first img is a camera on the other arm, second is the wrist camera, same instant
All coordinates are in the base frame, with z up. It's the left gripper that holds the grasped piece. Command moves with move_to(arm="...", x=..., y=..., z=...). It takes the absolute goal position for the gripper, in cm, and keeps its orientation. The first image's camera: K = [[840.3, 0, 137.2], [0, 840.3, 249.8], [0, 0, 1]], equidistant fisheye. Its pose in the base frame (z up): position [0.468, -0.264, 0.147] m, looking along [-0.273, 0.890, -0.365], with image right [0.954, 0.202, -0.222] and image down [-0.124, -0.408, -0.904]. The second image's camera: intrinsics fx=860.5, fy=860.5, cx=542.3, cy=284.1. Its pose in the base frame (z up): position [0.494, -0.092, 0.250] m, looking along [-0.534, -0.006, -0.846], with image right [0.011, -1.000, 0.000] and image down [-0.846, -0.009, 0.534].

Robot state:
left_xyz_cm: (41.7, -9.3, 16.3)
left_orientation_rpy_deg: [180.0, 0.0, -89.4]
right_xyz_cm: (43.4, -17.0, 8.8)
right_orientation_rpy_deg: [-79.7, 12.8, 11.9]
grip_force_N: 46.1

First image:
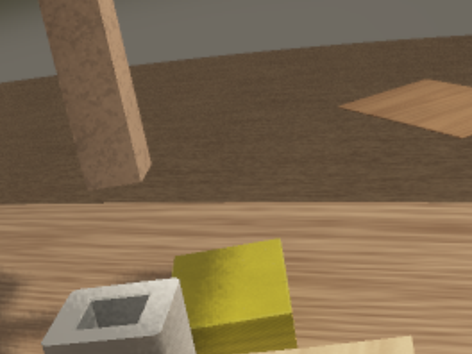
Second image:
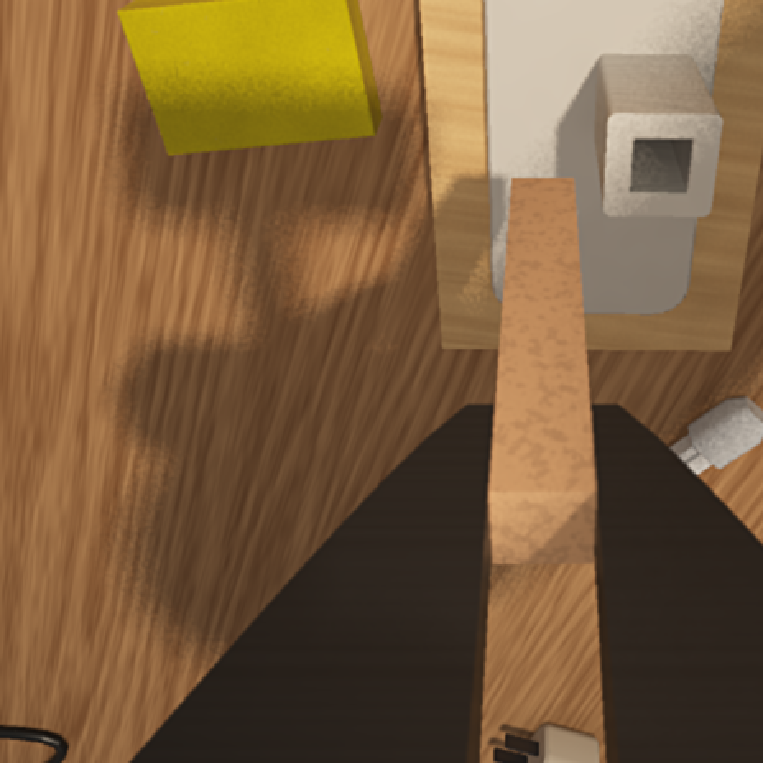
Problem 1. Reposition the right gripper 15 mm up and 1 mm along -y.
move_to(arm="right", x=43.4, y=-17.1, z=10.3)
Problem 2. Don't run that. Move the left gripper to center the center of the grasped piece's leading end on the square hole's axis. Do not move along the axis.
move_to(arm="left", x=41.7, y=-11.9, z=16.3)
